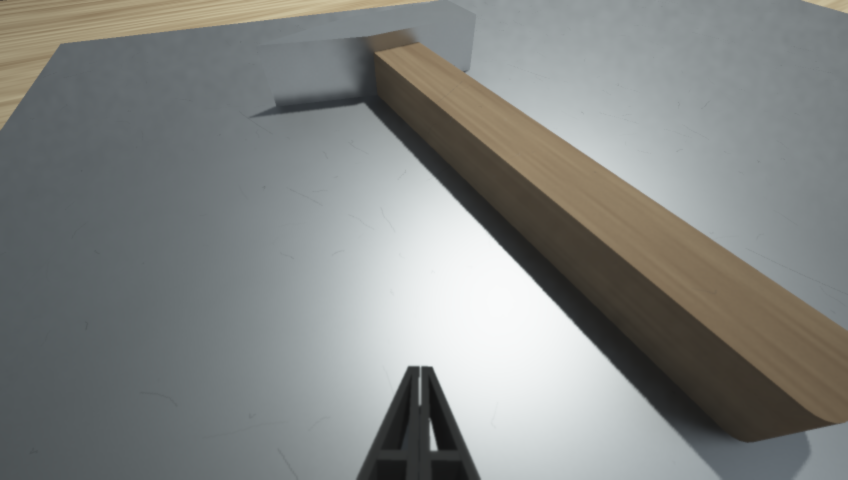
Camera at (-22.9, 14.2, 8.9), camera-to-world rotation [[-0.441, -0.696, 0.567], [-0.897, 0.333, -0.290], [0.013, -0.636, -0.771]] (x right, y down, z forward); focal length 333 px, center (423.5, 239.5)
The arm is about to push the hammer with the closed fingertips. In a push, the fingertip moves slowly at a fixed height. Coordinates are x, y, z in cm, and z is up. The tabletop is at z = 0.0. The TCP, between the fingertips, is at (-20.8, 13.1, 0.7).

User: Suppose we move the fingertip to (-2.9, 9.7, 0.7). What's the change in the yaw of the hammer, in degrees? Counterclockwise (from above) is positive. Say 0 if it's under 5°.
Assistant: -30

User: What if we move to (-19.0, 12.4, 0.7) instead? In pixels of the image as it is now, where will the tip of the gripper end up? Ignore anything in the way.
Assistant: (417, 309)
